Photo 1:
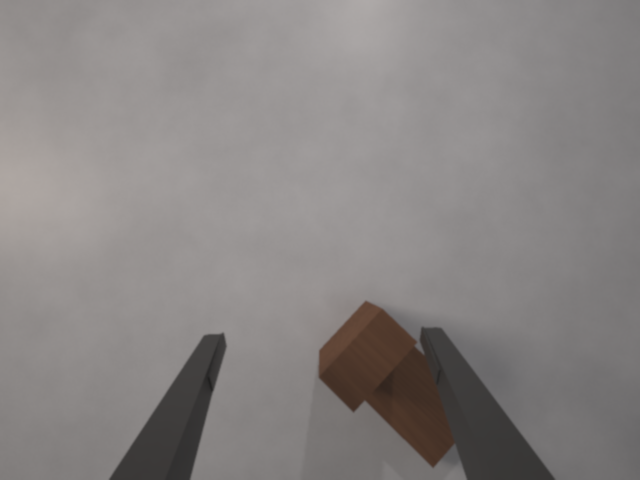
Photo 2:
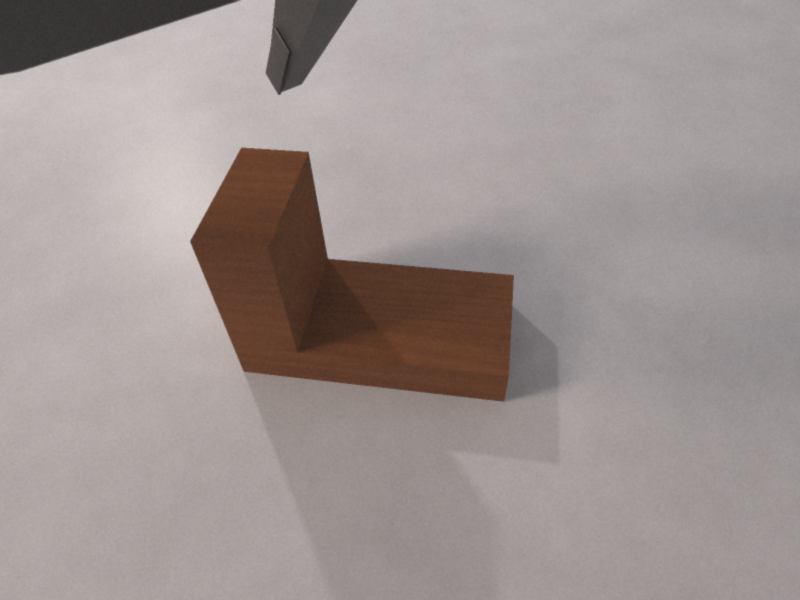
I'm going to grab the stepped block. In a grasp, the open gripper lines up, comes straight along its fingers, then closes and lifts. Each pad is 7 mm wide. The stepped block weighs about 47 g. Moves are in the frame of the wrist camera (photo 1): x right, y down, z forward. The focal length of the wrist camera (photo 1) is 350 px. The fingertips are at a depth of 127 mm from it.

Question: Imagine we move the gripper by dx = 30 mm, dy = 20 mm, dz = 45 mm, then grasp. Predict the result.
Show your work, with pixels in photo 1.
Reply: Open fingertips: (311, 353) and (455, 349)
Their height above the table: 29 mm
Way in: clear.
The fingers overlap it by 33 mm from their tips.
Width at the pads: 35 mm
Once gripped, the pads press on it about 10° from head-on.
Weight: about 47 g
Center of mass: (383, 367)
The pads can hold that.
Answer: It's held firmly, and lifts cleanly.

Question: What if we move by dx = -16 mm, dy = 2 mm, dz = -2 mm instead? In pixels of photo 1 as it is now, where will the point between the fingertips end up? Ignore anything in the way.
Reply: (278, 343)

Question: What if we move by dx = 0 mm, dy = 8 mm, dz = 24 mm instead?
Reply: (322, 340)

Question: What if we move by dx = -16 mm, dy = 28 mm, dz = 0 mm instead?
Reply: (280, 414)

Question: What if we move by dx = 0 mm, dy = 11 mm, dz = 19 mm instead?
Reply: (322, 349)

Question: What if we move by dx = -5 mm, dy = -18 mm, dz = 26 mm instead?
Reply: (310, 279)

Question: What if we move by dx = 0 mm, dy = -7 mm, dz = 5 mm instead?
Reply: (322, 315)

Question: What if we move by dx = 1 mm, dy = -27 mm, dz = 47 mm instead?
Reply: (324, 256)

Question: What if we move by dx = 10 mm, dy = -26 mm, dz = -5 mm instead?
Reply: (352, 265)
